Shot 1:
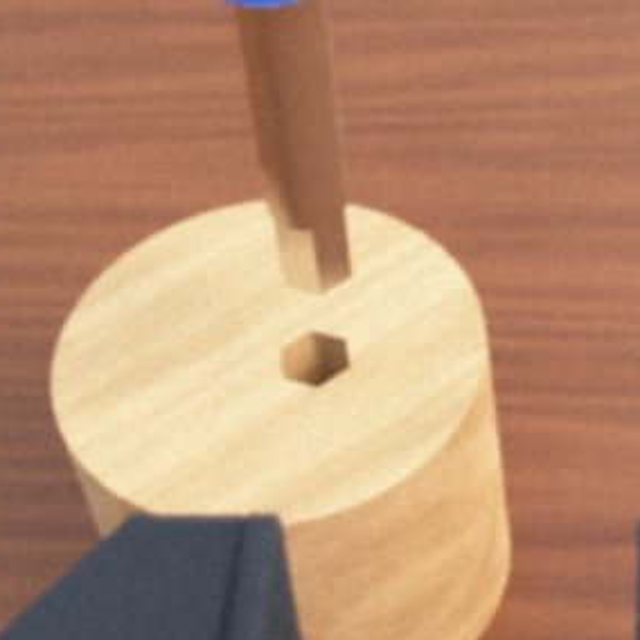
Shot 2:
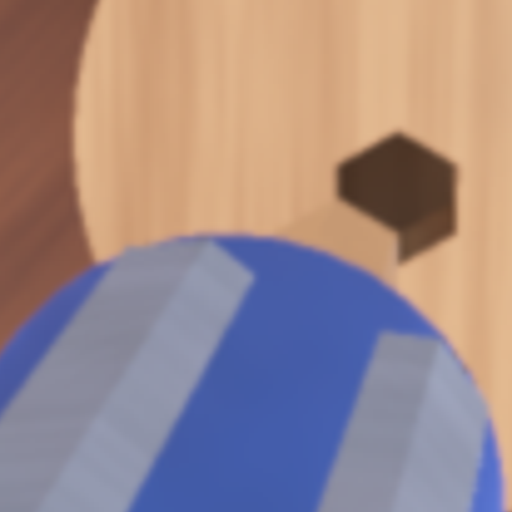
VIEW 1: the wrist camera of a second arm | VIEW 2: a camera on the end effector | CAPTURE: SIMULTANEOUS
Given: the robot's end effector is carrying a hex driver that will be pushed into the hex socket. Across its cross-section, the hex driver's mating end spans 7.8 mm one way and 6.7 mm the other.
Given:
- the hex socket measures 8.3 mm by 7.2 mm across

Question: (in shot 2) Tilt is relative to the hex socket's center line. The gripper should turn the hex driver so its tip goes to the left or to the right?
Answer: So the tip goes to the left.
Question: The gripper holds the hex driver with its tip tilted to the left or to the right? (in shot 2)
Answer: The tip is tilted to the right.
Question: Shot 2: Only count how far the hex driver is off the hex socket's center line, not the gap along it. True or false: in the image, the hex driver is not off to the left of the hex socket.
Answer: False
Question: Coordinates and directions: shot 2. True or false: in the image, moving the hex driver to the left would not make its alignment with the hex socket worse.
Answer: False
